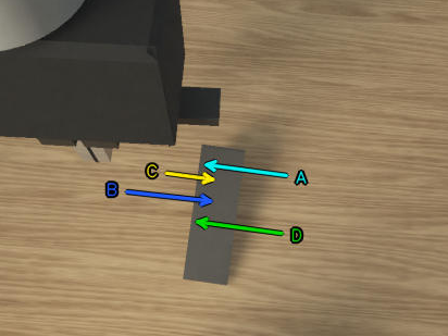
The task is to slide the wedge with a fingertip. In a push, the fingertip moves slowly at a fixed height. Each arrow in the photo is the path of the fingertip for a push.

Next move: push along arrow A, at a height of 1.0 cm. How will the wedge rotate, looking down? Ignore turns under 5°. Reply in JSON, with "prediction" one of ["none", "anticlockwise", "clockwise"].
{"prediction": "anticlockwise"}

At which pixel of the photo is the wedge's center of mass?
[217, 200]

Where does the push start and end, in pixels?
From [286, 175] to [206, 164]
